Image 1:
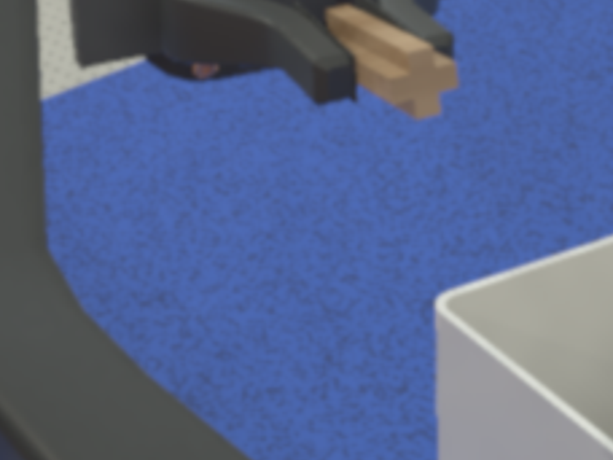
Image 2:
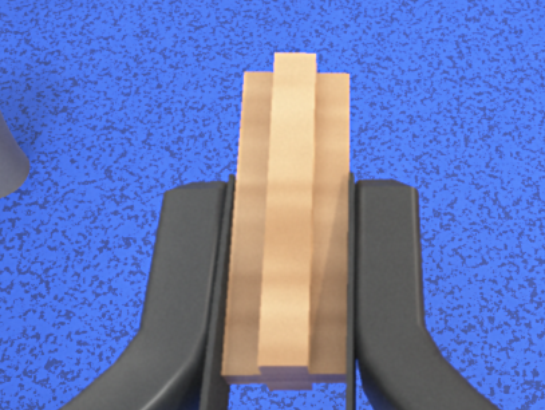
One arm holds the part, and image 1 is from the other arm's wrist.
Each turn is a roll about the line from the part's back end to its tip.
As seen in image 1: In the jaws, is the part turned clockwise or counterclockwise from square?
Counterclockwise
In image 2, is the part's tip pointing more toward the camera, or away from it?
Away
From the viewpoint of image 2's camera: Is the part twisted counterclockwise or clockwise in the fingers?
Clockwise
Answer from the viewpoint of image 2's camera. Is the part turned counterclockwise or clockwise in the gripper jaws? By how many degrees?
Clockwise, 3 degrees
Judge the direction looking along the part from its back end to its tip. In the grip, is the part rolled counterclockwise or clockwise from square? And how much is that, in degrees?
Clockwise, 3 degrees
